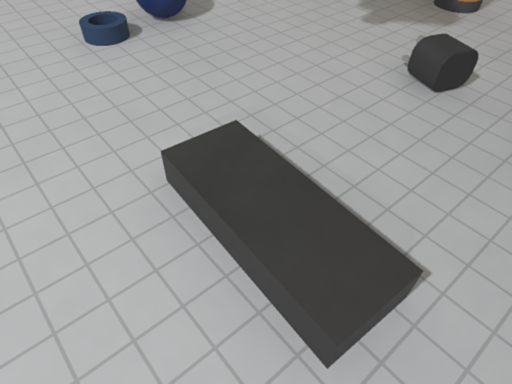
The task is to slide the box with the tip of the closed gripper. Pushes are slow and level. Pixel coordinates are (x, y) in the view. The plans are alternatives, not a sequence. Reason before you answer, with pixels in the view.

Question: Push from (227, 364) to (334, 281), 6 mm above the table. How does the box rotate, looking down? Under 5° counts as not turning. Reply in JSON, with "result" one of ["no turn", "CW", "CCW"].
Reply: Center of mass: (272, 217)
Looking along the push, its line passes 51 mm right of the center of mass.
Pushing on the right turns it counterclockwise.
Answer: {"result": "CCW"}

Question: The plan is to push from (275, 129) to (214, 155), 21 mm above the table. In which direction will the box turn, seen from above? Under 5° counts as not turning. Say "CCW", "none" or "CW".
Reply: Center of mass: (272, 217)
Looking along the push, its line passes 60 mm right of the center of mass.
Pushing on the right turns it counterclockwise.
Answer: CCW

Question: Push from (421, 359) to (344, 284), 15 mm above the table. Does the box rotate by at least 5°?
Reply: Center of mass: (272, 217)
The line of the push goes through the center of mass.
That leaves almost no lever to turn it.
Answer: No

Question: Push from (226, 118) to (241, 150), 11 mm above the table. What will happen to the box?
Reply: Center of mass: (272, 217)
Looking along the push, its line passes 1 mm left of the center of mass.
That leaves almost no lever to turn it.
Answer: It slides along with almost no turn.

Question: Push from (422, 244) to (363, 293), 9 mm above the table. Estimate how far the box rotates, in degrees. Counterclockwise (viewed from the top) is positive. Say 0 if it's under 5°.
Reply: Center of mass: (272, 217)
Looking along the push, its line passes 65 mm left of the center of mass.
Pushing on the left turns it clockwise.
Answer: -19

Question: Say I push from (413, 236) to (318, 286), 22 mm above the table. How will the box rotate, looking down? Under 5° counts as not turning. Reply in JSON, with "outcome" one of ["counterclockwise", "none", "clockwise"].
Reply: Center of mass: (272, 217)
Looking along the push, its line passes 54 mm left of the center of mass.
Pushing on the left turns it clockwise.
Answer: {"outcome": "clockwise"}
